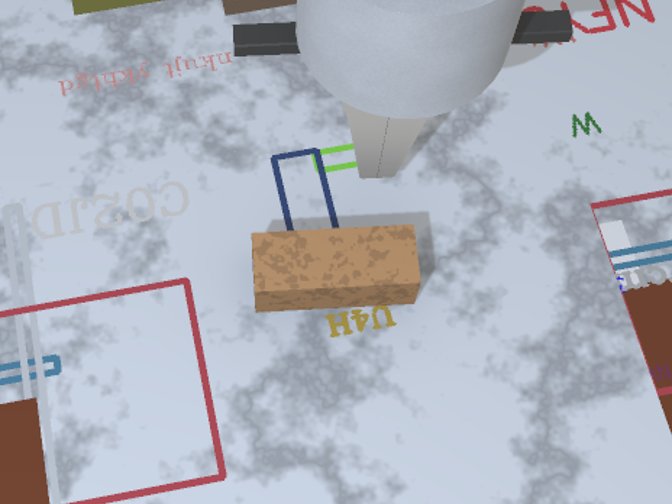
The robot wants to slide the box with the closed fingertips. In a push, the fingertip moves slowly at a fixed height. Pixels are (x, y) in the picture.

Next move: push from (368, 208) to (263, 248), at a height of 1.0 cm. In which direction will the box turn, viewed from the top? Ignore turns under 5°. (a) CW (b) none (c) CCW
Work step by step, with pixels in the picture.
In the picture, it goes mostly left.
The center of mass is at (333, 268).
The push's line passes above the center of mass.
Pushing left, above the center of mass, turns it counterclockwise.
Answer: c
